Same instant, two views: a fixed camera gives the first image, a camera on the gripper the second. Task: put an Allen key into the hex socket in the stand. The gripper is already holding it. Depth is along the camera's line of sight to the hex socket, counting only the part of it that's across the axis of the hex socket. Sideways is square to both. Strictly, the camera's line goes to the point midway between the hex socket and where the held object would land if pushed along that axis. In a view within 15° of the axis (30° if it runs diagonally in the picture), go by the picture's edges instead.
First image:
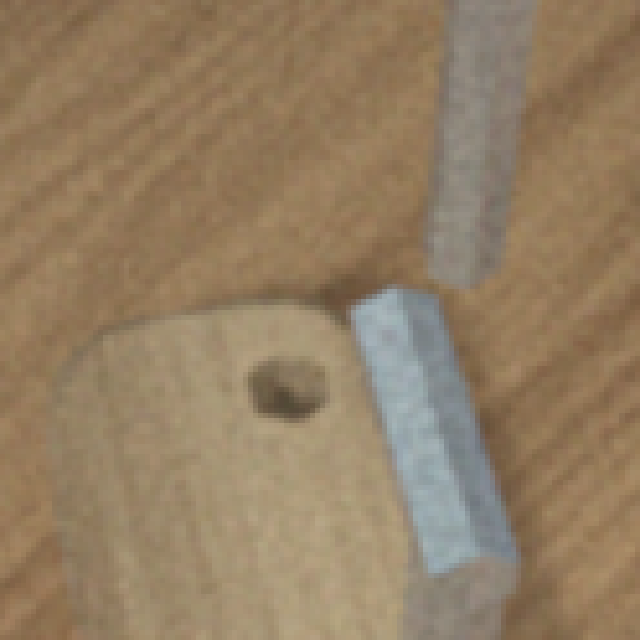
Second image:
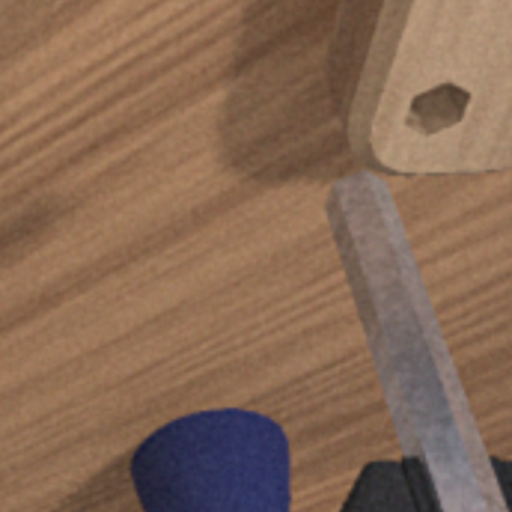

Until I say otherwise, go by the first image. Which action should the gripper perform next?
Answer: Roll the Allen key 4 degrees counterclockwise, as seen from its back end. Move the Allen key 11.9 mm left and 2.3 mm toward the camera. Then push it straight in.
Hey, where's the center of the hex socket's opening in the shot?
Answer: (288, 388)
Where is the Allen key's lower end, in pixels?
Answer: (461, 260)
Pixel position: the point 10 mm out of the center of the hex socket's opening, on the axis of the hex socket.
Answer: (291, 306)
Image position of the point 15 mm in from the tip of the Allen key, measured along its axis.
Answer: (477, 121)
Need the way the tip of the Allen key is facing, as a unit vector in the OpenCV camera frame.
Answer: [0.00, 0.56, 0.83]
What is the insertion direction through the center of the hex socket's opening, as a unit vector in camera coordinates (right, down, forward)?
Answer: [0.00, 0.56, 0.83]
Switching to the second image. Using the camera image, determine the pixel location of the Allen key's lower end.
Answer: (354, 192)
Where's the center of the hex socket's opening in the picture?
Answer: (437, 109)
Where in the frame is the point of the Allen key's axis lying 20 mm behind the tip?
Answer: (405, 339)
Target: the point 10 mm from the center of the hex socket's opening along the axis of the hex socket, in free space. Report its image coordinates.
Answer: (463, 171)
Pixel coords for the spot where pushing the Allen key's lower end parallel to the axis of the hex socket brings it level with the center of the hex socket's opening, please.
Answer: (323, 104)
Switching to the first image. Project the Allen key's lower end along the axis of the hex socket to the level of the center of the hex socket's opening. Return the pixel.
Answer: (448, 375)
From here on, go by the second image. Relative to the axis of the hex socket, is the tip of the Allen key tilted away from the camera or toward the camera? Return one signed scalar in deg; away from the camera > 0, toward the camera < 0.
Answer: 0
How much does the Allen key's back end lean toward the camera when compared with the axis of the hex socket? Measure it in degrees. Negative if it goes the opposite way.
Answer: 0
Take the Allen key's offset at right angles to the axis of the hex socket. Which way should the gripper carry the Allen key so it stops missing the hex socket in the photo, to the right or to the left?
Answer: It should carry it to the right.
